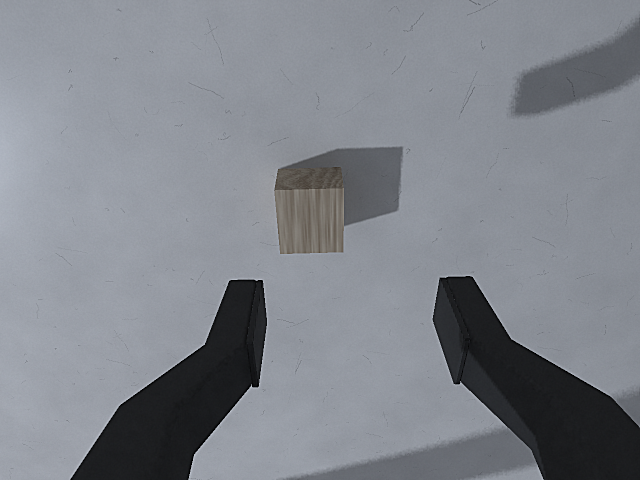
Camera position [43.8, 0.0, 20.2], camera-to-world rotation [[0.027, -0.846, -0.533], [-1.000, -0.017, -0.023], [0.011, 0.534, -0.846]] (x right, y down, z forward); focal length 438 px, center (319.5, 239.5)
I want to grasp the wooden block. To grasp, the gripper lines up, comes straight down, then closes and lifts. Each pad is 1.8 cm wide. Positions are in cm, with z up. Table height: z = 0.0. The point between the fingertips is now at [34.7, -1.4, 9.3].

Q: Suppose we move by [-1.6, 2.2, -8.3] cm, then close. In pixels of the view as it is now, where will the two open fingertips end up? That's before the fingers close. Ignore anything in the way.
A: [238, 217] and [348, 215]

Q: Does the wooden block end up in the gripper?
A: Yes.
